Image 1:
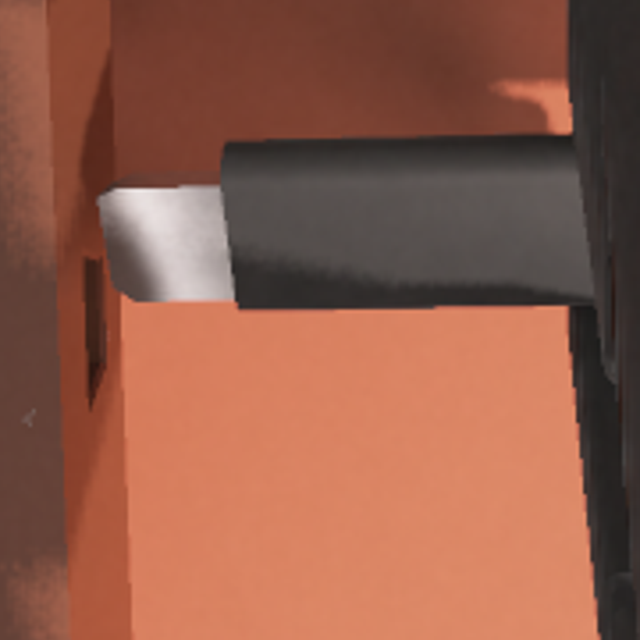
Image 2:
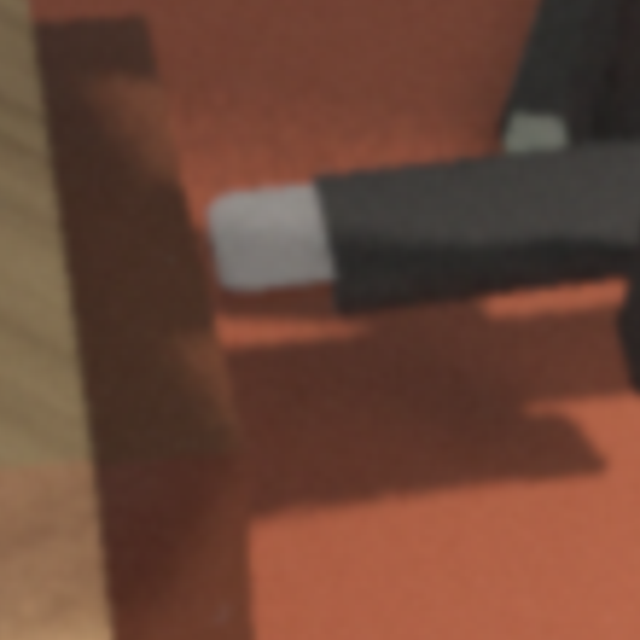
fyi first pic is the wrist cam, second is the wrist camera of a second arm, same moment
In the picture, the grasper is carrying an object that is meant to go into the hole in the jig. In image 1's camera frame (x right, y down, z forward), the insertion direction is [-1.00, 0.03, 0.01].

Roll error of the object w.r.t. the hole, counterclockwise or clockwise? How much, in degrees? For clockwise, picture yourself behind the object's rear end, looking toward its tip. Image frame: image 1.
23° counterclockwise

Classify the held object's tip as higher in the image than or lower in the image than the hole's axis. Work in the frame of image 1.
Higher

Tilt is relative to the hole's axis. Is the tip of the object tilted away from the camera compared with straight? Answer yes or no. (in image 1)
yes

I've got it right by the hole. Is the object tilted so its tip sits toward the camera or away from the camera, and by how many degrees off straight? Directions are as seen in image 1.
Tip away from the camera, 2°

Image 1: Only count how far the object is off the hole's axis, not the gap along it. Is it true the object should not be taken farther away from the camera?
No

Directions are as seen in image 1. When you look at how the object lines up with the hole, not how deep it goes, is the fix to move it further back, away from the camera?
Yes
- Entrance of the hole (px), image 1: (95, 320)
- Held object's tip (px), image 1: (110, 229)
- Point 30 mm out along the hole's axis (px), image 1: (506, 309)
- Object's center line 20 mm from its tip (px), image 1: (390, 223)
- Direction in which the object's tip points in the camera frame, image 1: [-1.00, 0.03, 0.05]
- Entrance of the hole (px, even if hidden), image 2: (202, 341)
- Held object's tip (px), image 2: (214, 258)
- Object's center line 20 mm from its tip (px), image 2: (457, 229)
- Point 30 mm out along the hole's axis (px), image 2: (569, 306)
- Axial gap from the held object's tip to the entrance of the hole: 2 mm
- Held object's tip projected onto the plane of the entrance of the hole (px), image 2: (189, 261)
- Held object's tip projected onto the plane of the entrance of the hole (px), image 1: (82, 230)
